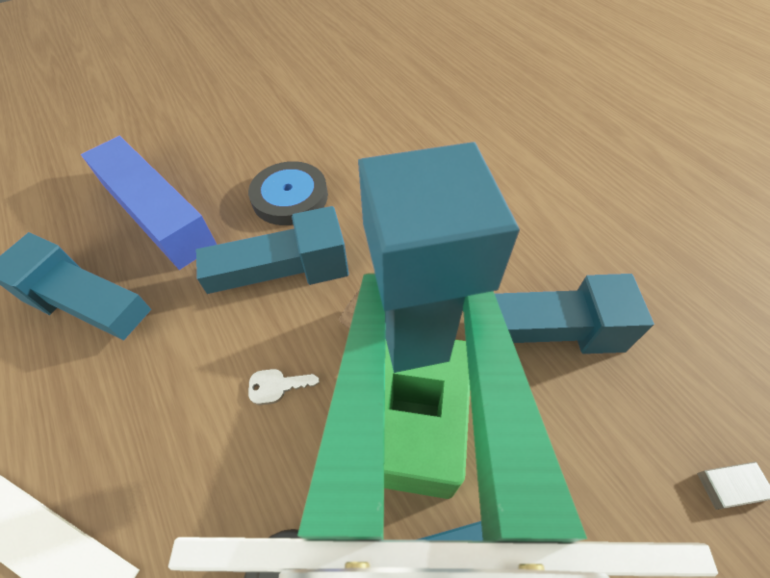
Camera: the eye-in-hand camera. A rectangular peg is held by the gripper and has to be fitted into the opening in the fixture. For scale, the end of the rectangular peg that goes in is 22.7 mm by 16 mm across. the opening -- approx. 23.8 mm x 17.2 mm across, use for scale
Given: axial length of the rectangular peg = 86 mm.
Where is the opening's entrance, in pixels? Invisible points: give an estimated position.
(416, 394)
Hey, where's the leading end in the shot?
(416, 349)
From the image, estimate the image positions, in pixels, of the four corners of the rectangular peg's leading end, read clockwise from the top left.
(385, 337), (438, 327), (449, 361), (393, 373)
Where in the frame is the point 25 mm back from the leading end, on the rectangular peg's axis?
(420, 318)
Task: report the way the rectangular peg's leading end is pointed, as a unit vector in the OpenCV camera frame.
[0.01, 0.56, 0.83]
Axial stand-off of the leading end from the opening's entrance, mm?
28.9 mm
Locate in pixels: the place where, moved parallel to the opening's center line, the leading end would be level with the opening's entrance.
(414, 377)
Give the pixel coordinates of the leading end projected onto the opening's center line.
(419, 368)
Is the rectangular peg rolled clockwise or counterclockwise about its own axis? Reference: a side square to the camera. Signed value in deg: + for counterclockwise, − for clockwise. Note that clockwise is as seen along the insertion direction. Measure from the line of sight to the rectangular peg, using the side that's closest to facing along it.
+20
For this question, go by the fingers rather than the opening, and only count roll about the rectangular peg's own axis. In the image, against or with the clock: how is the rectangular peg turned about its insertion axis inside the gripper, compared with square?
against the clock
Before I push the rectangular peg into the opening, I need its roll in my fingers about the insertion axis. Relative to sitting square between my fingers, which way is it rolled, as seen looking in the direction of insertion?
Counterclockwise
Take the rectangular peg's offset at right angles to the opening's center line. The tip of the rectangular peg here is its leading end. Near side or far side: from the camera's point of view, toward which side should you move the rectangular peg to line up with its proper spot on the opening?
Near side
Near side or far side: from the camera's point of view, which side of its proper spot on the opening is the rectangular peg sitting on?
Far side
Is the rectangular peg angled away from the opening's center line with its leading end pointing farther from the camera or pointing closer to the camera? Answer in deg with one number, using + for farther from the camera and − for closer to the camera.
0
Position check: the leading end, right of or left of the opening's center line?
left
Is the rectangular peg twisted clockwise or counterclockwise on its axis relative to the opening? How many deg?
21° counterclockwise
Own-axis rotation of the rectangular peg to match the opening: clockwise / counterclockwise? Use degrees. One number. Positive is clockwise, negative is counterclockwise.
+21
